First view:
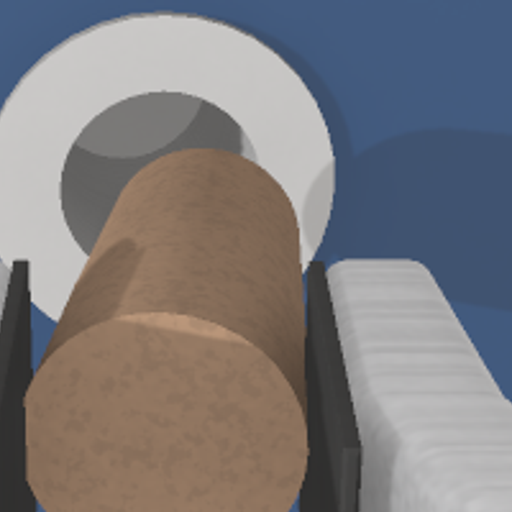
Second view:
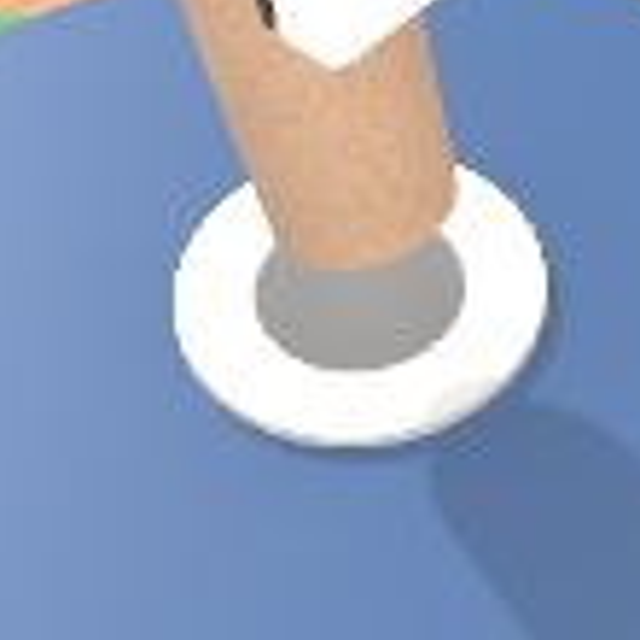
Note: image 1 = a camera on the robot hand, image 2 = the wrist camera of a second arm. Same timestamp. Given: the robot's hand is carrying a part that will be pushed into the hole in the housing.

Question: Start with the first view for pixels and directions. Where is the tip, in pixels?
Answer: [204, 238]
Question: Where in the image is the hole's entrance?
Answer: [161, 189]
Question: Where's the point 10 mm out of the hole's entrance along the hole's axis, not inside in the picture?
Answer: [174, 228]
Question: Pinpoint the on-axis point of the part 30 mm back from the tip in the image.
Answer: [171, 401]
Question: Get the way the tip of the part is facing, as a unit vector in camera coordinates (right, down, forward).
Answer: [0.07, -0.40, 0.92]
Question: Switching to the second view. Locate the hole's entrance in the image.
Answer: [359, 288]
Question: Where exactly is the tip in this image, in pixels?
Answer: [363, 203]
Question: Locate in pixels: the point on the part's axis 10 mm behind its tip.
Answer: [334, 107]
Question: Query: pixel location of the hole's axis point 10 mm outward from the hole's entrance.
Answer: [348, 209]
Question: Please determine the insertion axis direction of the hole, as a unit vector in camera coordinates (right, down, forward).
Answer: [0.03, 0.58, 0.82]
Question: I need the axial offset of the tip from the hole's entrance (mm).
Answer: 12.4 mm
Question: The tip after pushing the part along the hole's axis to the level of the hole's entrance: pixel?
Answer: [376, 302]
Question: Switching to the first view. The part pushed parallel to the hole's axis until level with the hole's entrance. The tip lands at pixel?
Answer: [185, 189]
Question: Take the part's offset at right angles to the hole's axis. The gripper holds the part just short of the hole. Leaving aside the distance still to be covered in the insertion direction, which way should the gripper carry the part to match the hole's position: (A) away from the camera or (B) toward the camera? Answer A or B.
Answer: B
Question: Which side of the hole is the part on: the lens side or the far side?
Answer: the far side
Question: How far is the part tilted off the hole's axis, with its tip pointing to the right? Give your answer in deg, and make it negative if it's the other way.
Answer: 11
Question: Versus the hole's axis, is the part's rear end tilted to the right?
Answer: no
